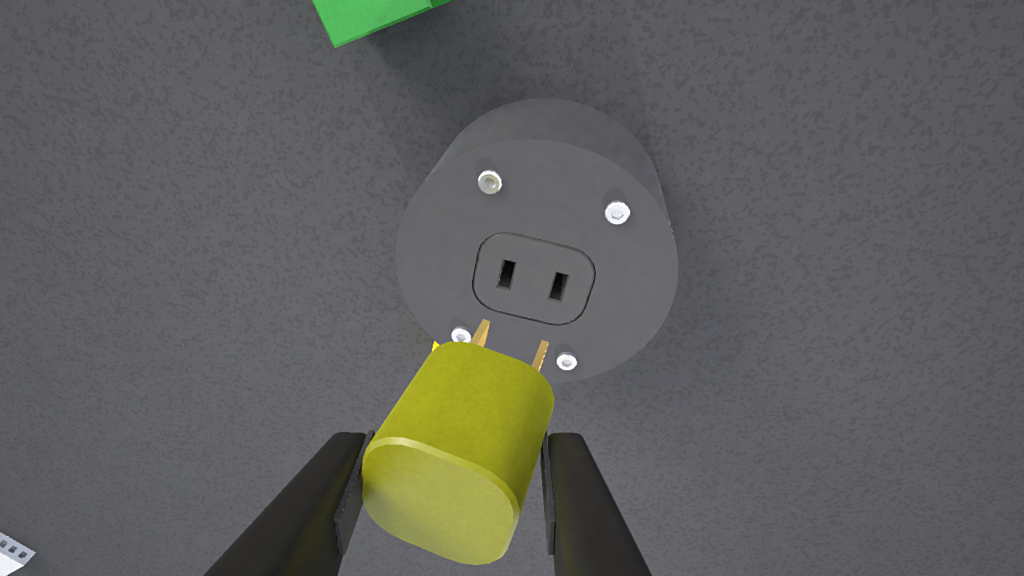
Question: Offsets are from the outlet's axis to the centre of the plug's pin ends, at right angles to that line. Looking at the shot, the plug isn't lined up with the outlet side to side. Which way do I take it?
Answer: Right
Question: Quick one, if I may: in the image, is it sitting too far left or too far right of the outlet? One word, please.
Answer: left
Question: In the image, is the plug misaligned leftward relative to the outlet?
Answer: Yes
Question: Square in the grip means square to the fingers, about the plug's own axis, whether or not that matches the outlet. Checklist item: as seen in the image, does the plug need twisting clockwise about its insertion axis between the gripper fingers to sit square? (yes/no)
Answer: No
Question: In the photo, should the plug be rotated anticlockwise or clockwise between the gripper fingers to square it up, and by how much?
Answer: It should be rotated 12° anticlockwise between the fingers.
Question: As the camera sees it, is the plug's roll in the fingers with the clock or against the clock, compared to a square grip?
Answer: with the clock
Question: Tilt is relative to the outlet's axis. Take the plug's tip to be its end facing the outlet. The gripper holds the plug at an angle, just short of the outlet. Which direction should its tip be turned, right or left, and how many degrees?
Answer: Left, 8 degrees
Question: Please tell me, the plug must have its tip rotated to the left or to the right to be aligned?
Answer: To the left.
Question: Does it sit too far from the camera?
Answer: Yes.
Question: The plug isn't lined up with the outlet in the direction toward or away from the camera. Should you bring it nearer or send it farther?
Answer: Nearer
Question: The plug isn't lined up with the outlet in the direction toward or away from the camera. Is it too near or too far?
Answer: Too far
